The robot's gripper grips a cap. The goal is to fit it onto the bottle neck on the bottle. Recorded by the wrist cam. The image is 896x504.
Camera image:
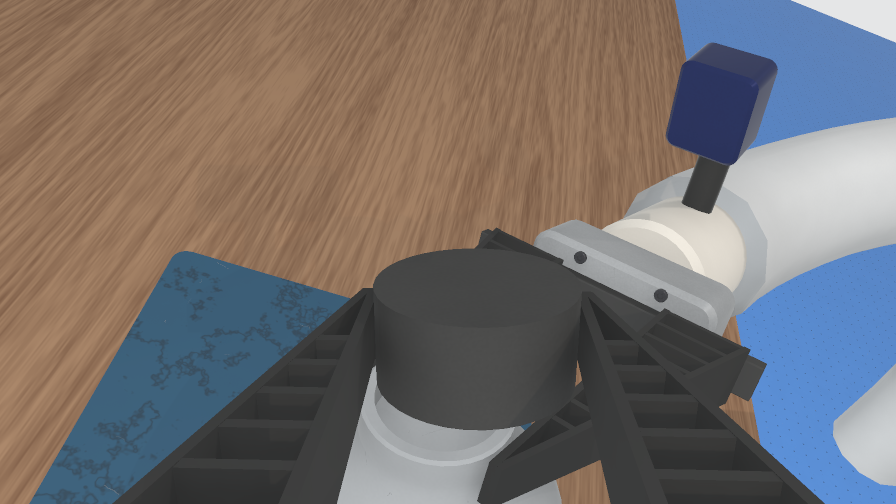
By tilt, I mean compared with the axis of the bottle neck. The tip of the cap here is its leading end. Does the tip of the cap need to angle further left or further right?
Further left
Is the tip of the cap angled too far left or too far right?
Too far right
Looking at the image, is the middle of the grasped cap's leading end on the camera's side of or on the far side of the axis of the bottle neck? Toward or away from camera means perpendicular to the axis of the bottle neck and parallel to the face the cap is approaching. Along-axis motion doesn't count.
camera's side
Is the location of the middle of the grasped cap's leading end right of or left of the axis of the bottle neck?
right
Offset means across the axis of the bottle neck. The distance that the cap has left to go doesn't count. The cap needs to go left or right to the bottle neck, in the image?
Left
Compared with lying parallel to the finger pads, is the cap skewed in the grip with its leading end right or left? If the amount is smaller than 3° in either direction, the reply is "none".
none
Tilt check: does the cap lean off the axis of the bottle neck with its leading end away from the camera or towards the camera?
towards
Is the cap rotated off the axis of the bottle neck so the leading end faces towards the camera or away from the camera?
towards
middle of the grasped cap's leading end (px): [475, 375]
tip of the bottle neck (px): [439, 398]
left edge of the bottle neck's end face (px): [365, 384]
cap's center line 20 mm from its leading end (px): [477, 295]
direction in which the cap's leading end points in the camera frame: [-0.01, 0.94, 0.34]
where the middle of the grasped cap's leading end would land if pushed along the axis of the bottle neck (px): [465, 428]
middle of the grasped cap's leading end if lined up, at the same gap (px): [448, 346]
